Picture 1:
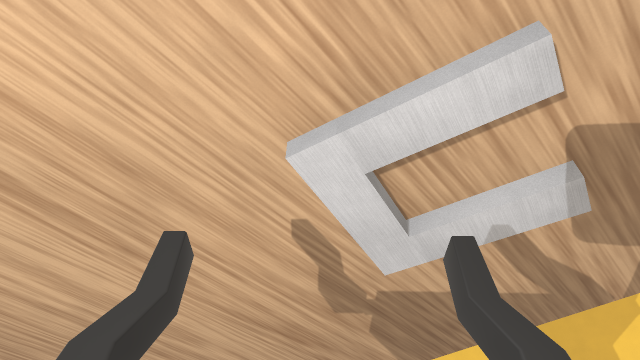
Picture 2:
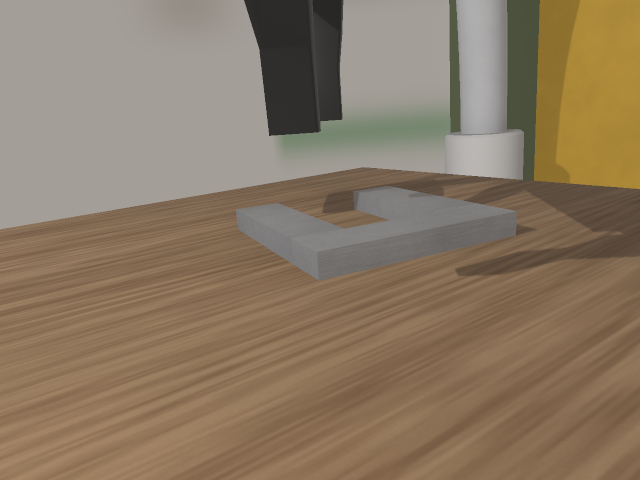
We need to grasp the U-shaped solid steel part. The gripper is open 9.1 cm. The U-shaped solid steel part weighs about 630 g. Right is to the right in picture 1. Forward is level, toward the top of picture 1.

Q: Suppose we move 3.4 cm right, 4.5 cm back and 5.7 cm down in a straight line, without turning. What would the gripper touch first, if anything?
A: The U-shaped solid steel part
